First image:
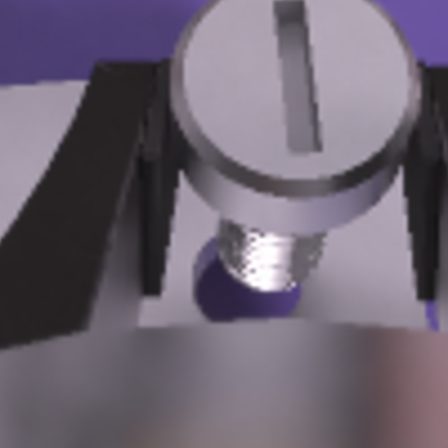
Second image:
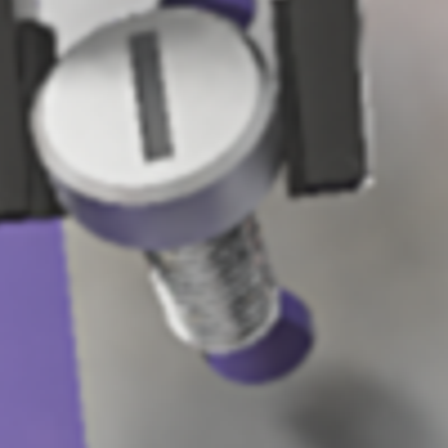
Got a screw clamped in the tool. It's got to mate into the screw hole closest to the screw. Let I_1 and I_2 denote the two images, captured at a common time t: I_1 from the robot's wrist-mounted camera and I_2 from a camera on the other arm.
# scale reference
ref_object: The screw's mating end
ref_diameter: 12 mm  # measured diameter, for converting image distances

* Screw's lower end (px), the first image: (270, 239)
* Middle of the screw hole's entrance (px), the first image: (247, 278)
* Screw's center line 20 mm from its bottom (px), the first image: (283, 158)
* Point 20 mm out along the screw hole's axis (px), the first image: (243, 204)
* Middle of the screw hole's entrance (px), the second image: (257, 334)
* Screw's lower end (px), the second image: (225, 305)
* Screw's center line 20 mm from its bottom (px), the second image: (187, 198)
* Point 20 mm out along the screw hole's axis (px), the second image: (236, 229)
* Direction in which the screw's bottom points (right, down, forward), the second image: [0.11, 0.62, 0.78]
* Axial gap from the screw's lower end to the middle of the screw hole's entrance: 8 mm
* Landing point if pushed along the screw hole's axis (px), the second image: (234, 346)
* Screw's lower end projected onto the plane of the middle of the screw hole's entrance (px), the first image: (270, 268)
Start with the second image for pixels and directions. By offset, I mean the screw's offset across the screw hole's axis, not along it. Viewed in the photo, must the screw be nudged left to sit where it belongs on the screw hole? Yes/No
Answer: No
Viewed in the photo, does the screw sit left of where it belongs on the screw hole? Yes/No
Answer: Yes
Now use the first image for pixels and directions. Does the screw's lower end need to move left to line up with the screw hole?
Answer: Yes
